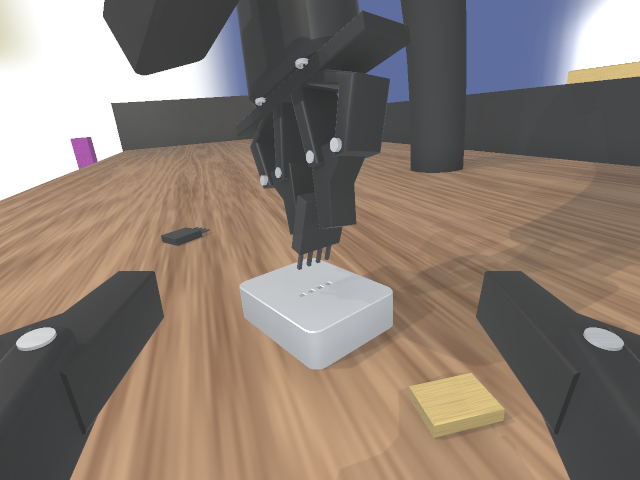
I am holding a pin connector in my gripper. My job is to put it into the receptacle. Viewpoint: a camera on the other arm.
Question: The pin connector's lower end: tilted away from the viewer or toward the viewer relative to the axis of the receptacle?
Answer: Away
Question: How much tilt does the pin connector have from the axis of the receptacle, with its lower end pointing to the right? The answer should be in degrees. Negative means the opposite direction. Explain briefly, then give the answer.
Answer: Lower end at [313, 263]
20 mm back along its center line: [319, 225]
If it were straight, that would be at [309, 220]
The difference has a component of 9.0 px to the right
At about 2.38 px/mm, that's 9.0 / 2.38 = 3.8 mm
Its rear end leans asin(3.8 / 20) = 11° that way, so its lower end points to the left
Final answer: -11
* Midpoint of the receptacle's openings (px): [315, 288]
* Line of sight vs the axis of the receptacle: 63°
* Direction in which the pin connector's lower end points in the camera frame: [-0.13, 0.83, 0.54]
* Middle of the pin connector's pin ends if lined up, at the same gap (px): [313, 264]
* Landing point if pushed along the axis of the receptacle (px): [315, 288]
